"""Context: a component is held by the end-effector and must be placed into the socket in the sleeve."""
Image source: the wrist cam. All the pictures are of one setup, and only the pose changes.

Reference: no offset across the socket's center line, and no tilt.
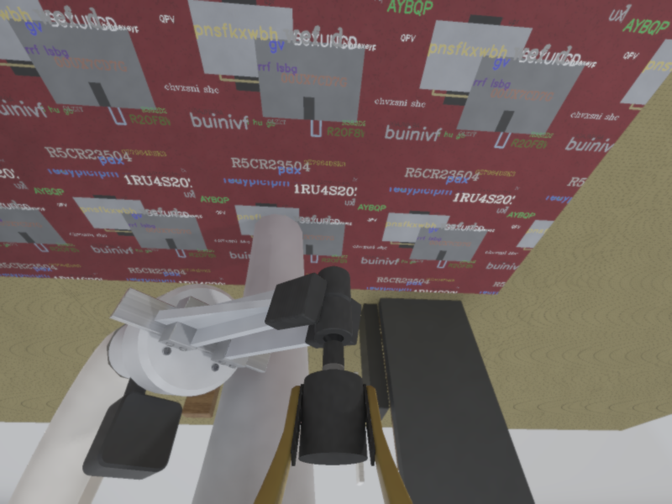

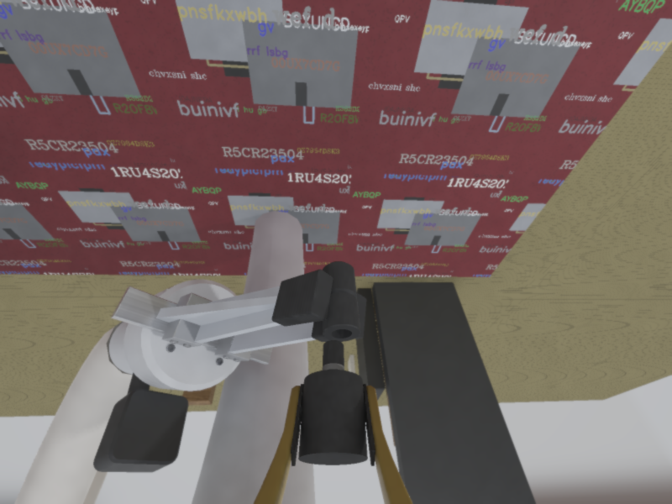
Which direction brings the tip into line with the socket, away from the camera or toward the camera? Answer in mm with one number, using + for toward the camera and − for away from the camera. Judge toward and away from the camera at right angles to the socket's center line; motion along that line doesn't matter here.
-0.6
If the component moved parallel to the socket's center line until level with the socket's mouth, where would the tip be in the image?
[333, 333]

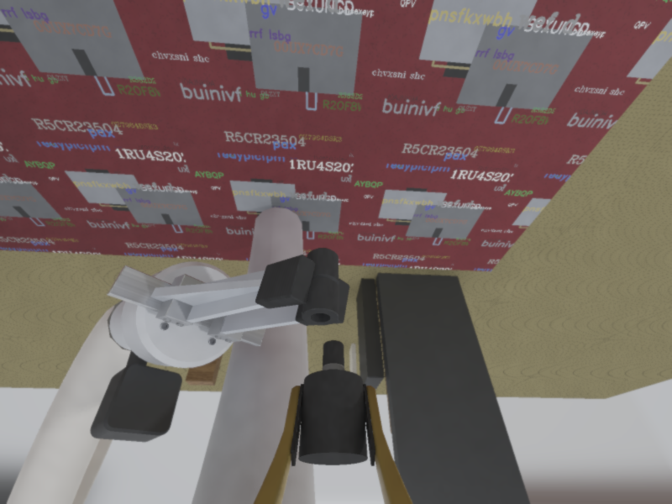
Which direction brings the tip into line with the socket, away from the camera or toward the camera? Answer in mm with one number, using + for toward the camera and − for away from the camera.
-0.3
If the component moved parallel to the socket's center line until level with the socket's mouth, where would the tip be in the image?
[333, 317]

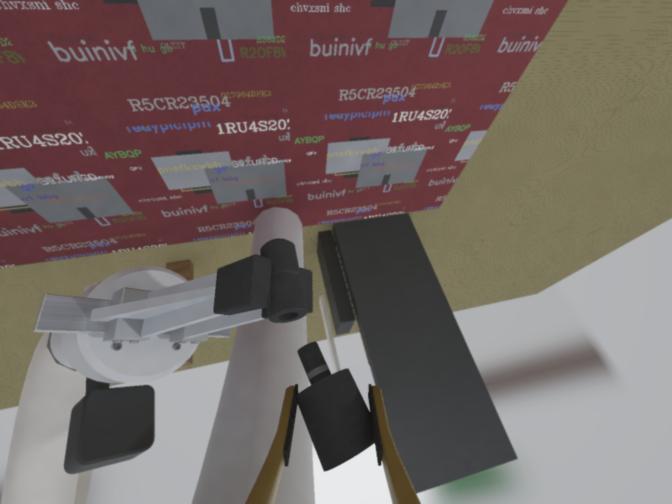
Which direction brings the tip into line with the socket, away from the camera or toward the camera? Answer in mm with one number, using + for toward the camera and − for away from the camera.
0.1
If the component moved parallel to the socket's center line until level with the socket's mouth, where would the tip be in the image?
[301, 314]

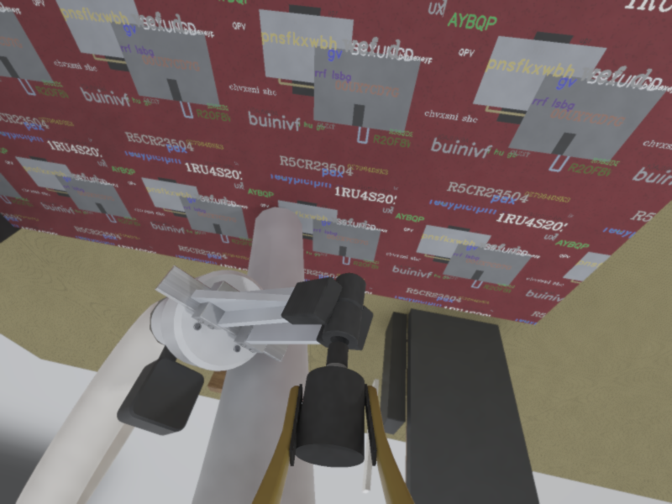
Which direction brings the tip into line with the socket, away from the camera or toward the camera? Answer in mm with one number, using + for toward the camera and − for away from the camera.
-5.9
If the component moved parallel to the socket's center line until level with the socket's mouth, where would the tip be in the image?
[340, 334]

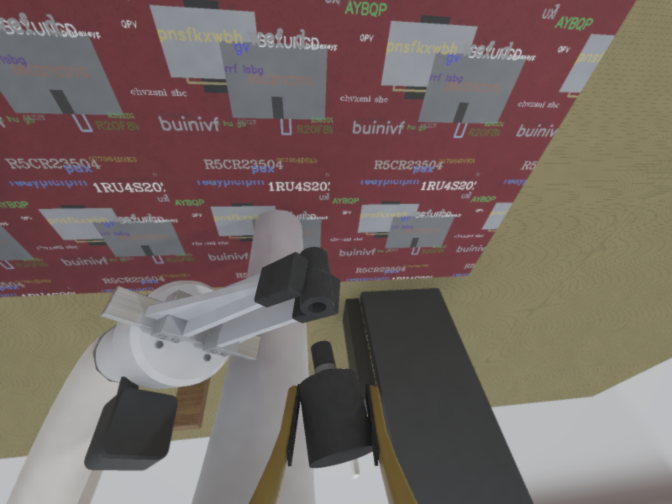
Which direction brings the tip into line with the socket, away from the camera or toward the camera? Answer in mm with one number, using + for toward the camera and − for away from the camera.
-4.9
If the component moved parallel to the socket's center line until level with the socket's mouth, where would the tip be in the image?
[317, 301]

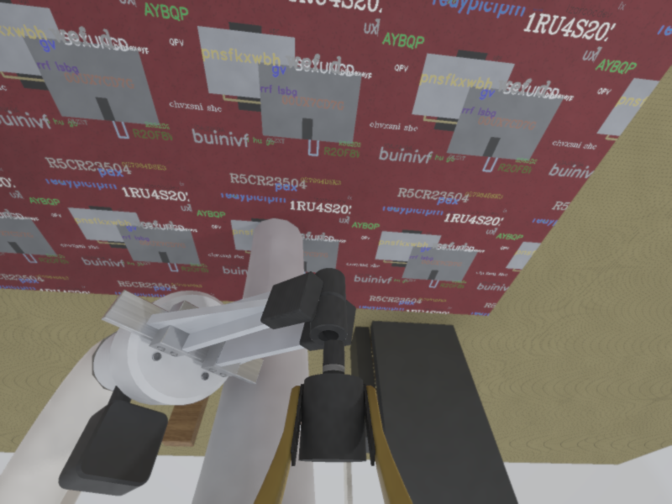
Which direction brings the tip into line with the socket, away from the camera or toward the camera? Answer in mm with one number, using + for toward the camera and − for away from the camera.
-2.4
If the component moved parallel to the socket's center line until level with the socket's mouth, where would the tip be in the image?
[333, 332]

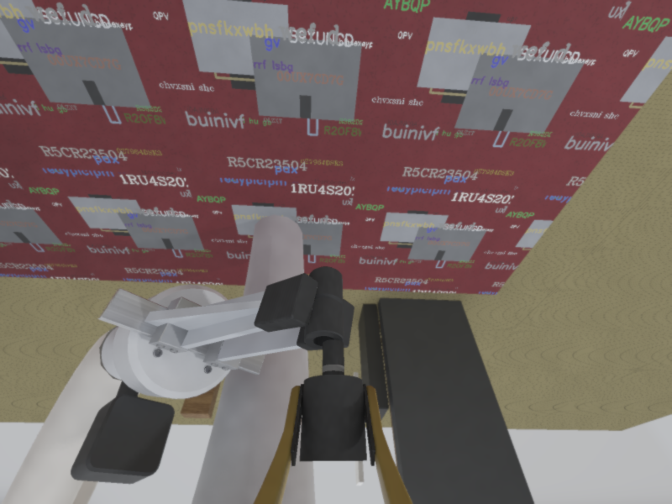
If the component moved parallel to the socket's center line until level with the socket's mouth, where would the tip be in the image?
[333, 341]
